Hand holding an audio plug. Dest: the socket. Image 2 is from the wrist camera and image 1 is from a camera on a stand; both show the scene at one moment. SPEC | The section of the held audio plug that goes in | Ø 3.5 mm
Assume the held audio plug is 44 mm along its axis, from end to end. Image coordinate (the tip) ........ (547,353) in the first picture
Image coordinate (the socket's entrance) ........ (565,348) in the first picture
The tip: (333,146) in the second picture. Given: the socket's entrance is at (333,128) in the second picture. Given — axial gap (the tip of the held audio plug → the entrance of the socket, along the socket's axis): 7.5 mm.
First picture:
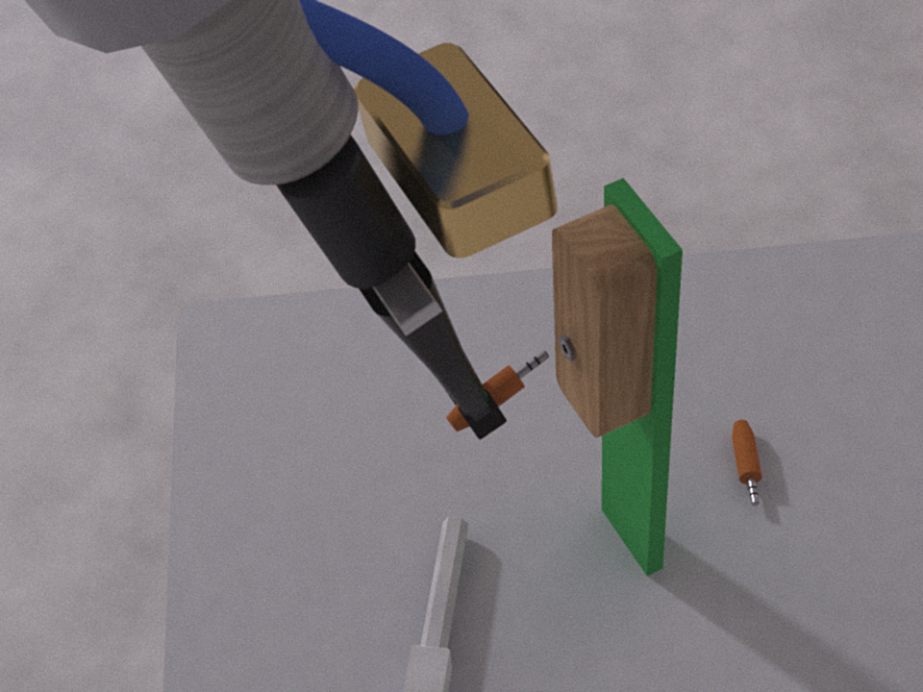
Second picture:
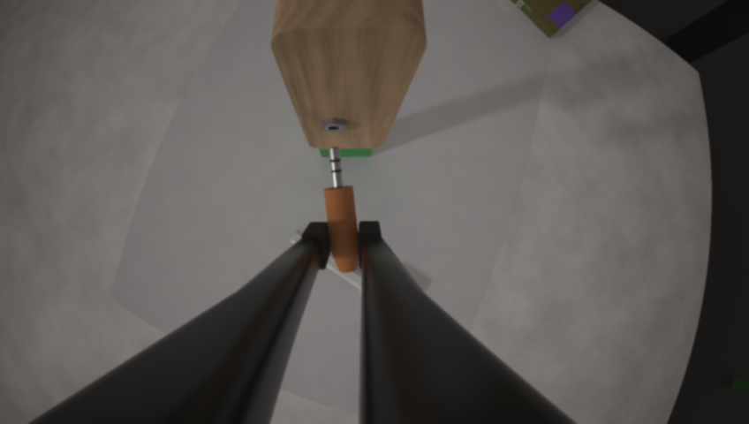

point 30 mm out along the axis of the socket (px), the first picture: (492,381)
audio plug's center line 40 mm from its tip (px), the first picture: (459,418)
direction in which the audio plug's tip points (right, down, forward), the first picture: [0.80, -0.59, 0.10]
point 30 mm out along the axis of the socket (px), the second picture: (334,214)
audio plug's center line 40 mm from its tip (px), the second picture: (346,260)
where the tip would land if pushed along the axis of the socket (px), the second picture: (333,125)
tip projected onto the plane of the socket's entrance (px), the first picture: (565,345)

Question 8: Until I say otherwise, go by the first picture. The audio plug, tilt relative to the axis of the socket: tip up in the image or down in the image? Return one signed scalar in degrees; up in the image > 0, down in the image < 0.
+13

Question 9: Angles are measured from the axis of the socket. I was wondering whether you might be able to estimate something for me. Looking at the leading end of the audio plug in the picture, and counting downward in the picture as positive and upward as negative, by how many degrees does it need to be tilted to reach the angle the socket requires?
+13°

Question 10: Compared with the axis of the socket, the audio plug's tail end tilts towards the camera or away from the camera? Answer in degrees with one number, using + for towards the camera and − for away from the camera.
-9

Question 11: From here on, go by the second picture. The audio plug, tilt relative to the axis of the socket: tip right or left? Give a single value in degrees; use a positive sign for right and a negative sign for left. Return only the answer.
-6
